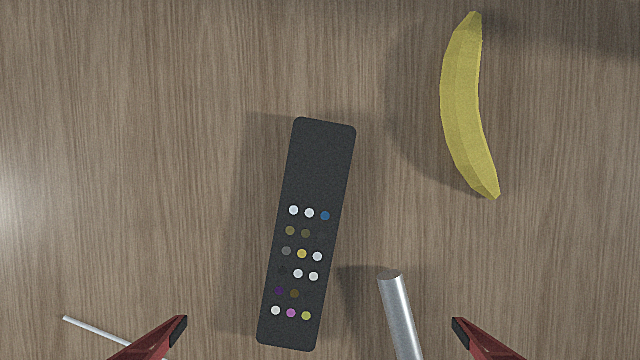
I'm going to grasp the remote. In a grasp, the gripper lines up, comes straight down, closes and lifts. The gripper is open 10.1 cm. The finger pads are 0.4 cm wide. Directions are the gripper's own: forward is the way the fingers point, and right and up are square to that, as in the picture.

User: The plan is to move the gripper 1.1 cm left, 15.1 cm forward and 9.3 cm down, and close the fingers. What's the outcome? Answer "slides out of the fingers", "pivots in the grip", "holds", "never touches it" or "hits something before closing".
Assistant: slides out of the fingers

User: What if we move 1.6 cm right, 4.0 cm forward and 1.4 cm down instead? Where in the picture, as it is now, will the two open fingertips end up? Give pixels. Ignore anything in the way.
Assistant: (249, 308) and (455, 310)

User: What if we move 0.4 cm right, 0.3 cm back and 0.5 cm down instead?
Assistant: (194, 338) and (463, 340)

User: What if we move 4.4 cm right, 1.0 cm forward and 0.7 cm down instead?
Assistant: (302, 326) and (548, 328)
